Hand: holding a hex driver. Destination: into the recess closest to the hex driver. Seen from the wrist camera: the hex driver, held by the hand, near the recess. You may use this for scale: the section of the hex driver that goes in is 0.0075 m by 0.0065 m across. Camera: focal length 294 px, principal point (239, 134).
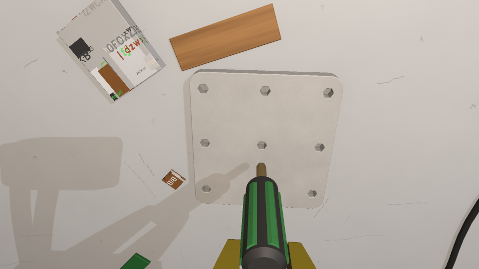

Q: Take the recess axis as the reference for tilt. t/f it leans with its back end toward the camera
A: true
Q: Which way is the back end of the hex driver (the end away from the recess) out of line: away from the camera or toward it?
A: Toward it
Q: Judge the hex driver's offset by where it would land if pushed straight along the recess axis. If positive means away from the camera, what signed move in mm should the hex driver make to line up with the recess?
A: -8.8 mm
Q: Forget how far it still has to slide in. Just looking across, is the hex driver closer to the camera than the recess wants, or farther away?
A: farther away
